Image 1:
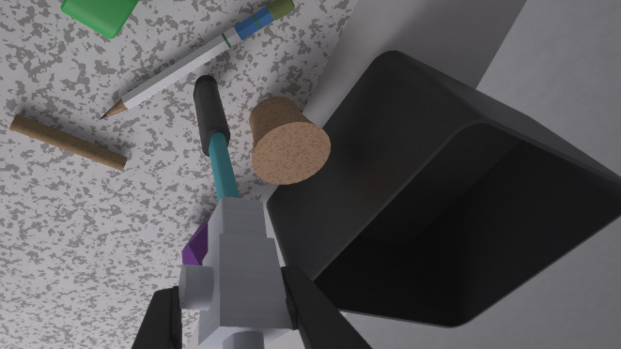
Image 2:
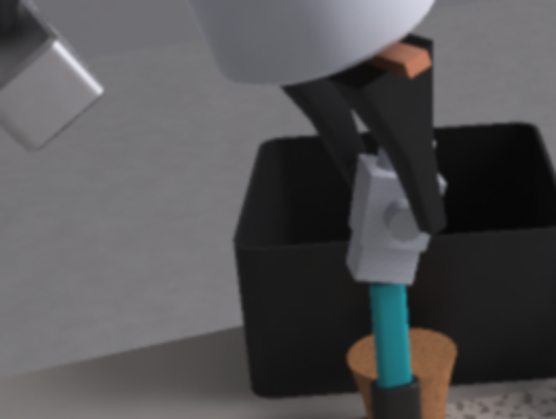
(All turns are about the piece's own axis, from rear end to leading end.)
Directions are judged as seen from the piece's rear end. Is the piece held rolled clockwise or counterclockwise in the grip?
Clockwise
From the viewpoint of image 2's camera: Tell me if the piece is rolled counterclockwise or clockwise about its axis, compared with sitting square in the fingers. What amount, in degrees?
Clockwise, 19.0°
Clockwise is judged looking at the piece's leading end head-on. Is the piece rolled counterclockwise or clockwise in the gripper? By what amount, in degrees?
Counterclockwise, 19.0°
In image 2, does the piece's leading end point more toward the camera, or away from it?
Away
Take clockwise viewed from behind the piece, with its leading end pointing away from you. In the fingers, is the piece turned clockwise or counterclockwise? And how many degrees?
Clockwise, 19.0°
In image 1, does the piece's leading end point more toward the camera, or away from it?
Away
